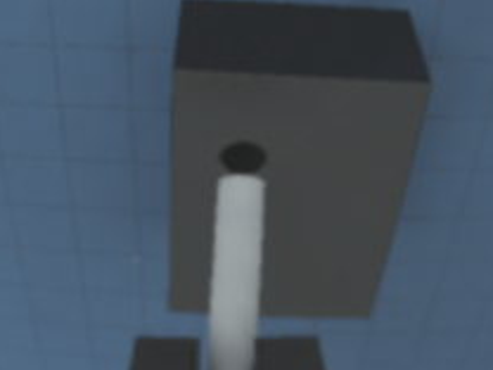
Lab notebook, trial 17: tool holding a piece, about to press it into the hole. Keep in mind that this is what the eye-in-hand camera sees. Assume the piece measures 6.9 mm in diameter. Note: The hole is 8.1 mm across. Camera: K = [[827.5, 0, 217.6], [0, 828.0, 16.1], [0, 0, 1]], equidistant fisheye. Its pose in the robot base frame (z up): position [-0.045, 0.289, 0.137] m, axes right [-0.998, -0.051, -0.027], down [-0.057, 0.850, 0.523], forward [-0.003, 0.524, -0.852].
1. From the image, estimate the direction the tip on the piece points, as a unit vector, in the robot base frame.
[-0.01, -0.50, -0.87]
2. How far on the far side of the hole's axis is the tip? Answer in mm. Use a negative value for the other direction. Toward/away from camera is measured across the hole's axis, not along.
-12
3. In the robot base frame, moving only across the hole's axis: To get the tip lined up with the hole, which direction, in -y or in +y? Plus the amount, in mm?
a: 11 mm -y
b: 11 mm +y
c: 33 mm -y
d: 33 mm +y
b
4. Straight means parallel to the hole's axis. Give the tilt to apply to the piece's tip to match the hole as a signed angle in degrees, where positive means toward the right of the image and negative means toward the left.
-3°
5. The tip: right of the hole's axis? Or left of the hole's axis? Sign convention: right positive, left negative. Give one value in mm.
0
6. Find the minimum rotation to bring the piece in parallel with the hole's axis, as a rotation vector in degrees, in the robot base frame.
[30, -1, 0]
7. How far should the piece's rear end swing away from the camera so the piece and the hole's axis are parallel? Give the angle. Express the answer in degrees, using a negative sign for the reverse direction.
-30
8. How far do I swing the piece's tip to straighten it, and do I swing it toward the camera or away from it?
30°, away from the camera
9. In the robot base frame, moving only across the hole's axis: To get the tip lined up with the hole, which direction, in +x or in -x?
-x
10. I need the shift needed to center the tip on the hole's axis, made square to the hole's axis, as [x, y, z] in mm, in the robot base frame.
[-1.0, 11.5, 0.0]
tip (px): (241, 182)
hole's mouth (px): (243, 161)
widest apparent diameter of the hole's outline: 45 px
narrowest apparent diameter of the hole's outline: 33 px
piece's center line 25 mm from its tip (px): (232, 344)
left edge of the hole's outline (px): (220, 160)
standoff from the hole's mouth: 18 mm
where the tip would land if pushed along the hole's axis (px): (241, 110)
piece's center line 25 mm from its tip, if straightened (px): (240, 310)
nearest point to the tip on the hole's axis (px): (242, 234)
